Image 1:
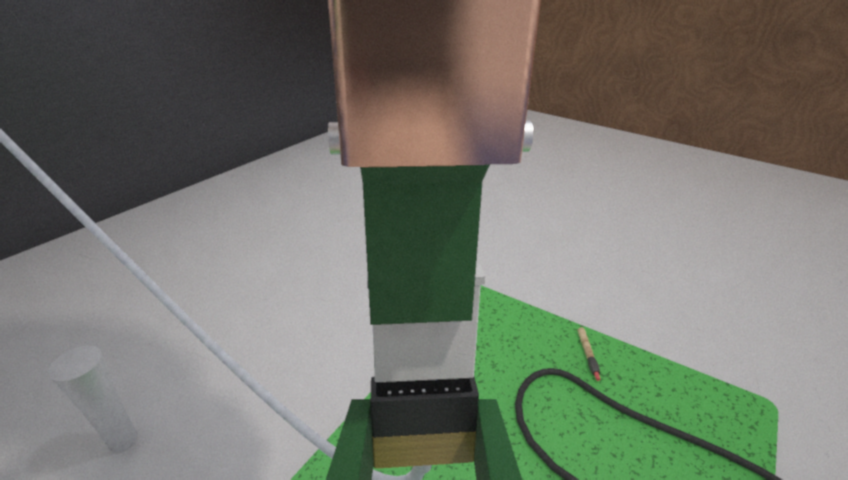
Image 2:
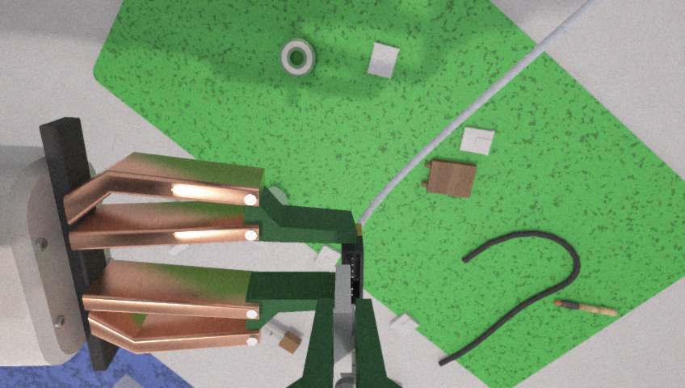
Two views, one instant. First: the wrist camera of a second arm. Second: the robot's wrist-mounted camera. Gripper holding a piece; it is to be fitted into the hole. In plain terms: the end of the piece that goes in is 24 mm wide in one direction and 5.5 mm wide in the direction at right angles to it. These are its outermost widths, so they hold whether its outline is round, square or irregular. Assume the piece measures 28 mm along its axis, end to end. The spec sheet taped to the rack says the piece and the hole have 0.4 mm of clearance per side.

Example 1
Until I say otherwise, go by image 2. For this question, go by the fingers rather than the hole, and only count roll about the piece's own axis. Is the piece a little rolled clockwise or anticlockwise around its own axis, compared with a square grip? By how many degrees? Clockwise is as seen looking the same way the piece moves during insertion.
0°
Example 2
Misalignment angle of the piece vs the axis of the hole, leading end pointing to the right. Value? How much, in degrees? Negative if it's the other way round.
0
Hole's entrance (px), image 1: (423, 386)
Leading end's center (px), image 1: (423, 372)
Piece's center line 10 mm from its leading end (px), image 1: (424, 339)
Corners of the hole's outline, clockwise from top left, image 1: (376, 380), (468, 375), (473, 392), (376, 397)
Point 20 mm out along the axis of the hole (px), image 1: (424, 322)
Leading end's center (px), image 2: (343, 289)
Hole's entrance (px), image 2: (352, 279)
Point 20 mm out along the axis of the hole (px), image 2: (353, 311)
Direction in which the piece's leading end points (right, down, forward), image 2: [0.01, -0.39, 0.92]
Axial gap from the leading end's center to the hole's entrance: 7.7 mm
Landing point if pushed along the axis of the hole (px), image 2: (343, 278)
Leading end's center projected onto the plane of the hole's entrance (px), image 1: (423, 396)
